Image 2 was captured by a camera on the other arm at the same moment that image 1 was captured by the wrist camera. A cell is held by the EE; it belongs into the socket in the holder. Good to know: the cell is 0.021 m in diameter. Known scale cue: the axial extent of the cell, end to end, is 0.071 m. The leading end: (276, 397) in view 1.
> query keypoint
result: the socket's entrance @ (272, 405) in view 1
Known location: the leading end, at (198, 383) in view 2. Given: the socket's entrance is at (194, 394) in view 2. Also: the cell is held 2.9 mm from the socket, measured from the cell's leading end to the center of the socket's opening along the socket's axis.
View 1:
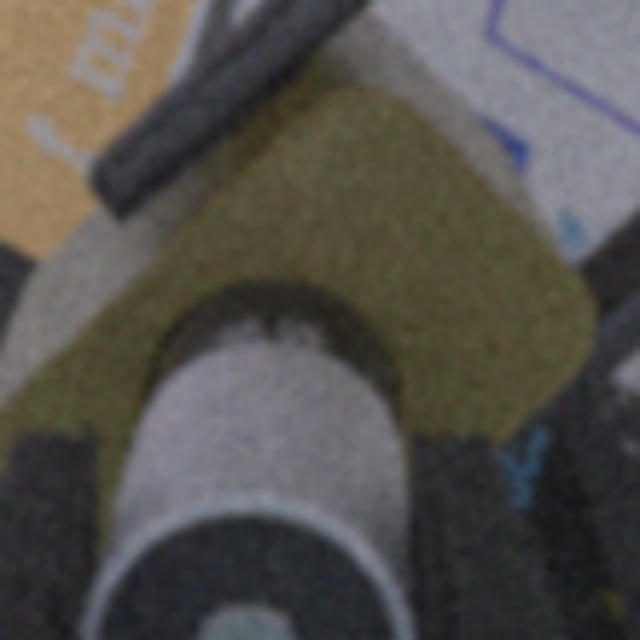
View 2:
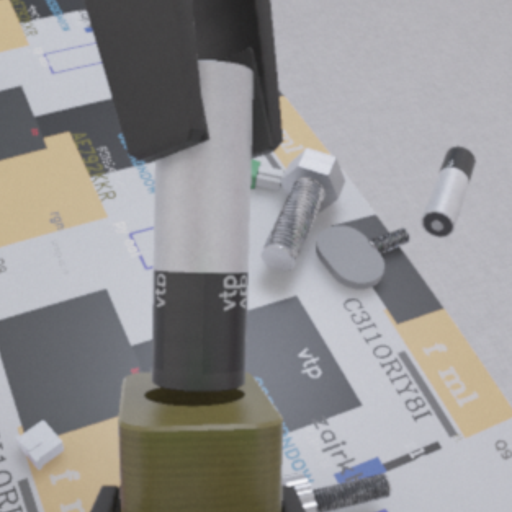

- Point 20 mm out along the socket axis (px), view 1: (273, 465)
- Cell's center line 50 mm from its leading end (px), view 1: (257, 564)
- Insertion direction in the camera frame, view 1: [-0.02, -0.10, 0.99]
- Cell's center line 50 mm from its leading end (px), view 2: (203, 158)
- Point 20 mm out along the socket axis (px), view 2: (193, 306)
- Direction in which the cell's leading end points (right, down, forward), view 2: [-0.02, 0.99, 0.15]
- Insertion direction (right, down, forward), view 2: [0.01, 0.99, 0.16]
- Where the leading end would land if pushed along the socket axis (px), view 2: (198, 395)
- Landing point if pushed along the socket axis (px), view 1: (276, 389)
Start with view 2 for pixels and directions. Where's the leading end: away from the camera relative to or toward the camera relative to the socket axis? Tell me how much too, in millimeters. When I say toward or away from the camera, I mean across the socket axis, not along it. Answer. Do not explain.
Toward, 1.1 mm
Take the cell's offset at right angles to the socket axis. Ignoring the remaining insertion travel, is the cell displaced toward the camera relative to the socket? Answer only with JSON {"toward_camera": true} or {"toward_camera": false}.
{"toward_camera": true}
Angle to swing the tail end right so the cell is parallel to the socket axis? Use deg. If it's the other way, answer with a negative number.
-2
